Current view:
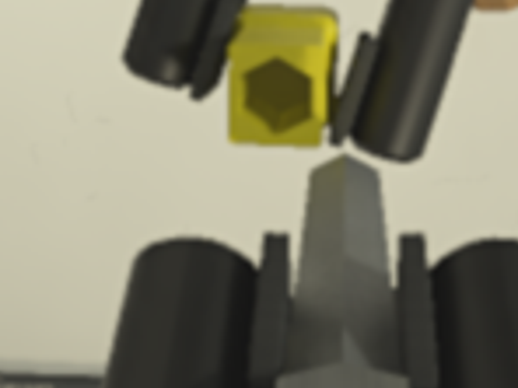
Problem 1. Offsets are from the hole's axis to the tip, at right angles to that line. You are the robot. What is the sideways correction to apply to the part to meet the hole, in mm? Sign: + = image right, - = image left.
-9 mm
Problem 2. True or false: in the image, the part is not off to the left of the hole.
True
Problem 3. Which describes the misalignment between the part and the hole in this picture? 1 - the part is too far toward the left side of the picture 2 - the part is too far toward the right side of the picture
2
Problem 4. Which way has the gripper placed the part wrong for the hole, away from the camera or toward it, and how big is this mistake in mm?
Away from the camera, 10 mm.
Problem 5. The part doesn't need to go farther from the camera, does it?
No, it doesn't.
